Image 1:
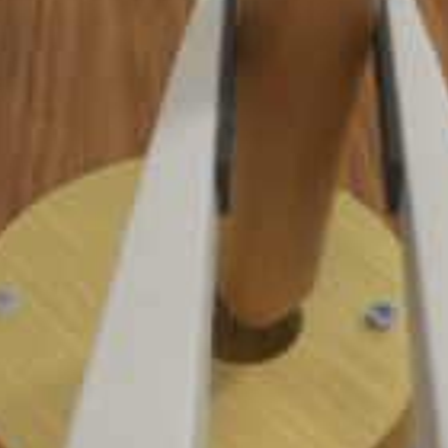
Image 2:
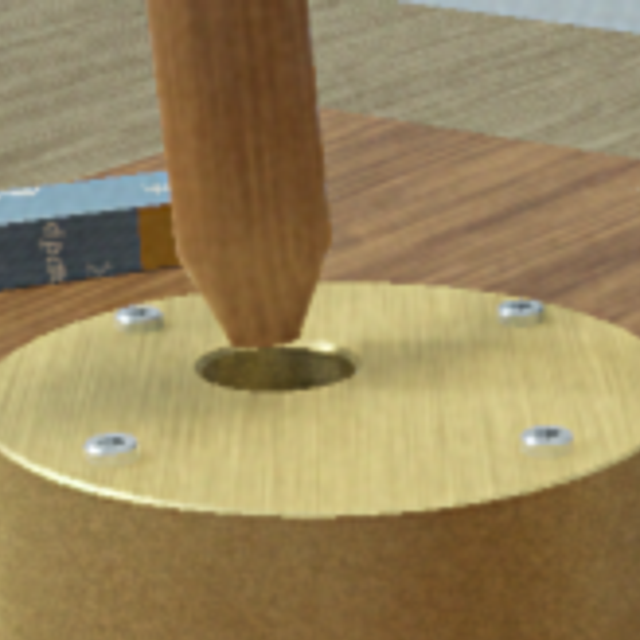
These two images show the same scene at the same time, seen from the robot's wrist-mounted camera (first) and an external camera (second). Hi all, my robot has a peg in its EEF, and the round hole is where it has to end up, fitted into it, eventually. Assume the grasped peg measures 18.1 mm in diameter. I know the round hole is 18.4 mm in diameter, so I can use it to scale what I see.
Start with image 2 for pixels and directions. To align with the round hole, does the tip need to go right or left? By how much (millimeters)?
Right, 1.4 mm
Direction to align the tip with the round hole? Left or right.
Right
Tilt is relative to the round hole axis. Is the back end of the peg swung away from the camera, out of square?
Yes
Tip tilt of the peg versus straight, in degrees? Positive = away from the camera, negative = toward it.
-6°
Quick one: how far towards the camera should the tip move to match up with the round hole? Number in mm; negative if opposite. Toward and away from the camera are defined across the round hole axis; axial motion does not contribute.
1.1
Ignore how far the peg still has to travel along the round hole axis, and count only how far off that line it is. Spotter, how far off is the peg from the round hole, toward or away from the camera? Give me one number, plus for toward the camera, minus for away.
-1.1 mm
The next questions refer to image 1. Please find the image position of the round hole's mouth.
x=245, y=319
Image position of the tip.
x=255, y=308
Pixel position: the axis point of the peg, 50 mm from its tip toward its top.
x=293, y=94
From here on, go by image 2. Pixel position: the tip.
x=265, y=340
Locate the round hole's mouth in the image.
x=278, y=364
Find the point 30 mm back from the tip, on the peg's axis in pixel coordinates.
x=235, y=74
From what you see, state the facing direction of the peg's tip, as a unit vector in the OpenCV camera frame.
[0.08, 0.91, 0.41]
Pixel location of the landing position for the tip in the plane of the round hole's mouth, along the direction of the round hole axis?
x=266, y=362
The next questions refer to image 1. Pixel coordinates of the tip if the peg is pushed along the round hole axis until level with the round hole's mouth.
x=256, y=318
